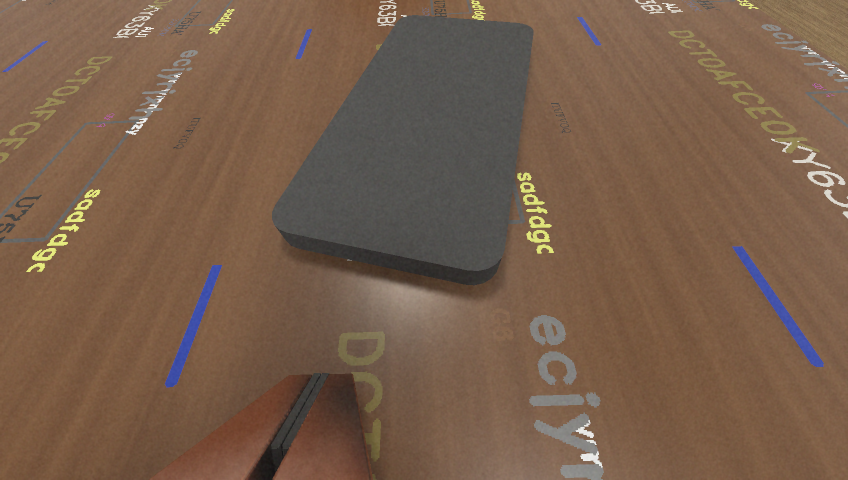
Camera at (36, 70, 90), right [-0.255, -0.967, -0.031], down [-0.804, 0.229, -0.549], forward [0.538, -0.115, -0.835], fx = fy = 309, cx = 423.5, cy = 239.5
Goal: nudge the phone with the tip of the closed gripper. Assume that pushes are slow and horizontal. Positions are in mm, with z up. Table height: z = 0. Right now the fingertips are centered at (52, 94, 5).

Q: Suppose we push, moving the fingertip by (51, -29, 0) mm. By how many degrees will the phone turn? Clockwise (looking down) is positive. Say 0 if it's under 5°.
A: 0
